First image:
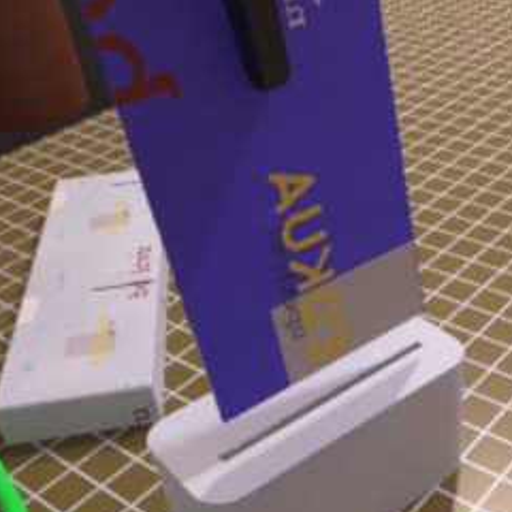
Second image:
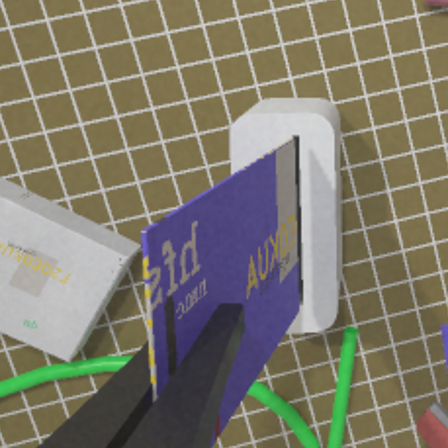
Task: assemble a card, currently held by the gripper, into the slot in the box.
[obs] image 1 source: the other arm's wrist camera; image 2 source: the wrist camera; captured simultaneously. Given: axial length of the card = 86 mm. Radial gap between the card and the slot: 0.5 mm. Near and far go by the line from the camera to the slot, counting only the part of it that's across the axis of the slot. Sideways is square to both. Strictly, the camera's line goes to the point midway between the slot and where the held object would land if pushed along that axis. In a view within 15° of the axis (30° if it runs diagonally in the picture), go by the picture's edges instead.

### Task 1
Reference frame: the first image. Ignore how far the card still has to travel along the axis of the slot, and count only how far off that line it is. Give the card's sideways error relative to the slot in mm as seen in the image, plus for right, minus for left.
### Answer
+1 mm

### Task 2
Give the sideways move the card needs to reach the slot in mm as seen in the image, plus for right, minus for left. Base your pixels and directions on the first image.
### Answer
-1 mm

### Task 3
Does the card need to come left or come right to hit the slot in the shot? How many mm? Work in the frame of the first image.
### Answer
Left, 1 mm

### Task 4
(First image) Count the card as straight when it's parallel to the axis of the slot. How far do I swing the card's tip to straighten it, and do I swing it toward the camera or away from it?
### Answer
8°, away from the camera

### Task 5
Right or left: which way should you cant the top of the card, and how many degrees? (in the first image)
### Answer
Right, 5 degrees

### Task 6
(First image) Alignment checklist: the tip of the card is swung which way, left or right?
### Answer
right

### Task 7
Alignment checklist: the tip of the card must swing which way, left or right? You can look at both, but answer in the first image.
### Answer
left
